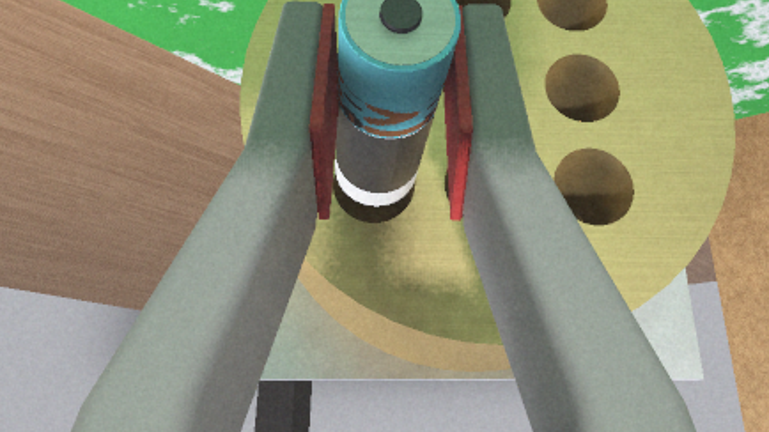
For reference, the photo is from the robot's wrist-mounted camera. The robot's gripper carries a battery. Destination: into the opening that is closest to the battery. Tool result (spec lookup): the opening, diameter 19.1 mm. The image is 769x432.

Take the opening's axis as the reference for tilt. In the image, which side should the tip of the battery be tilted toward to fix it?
Right
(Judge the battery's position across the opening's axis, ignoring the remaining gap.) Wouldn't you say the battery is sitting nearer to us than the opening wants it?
No
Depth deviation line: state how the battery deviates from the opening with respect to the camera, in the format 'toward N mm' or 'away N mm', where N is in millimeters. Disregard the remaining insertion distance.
away 1 mm
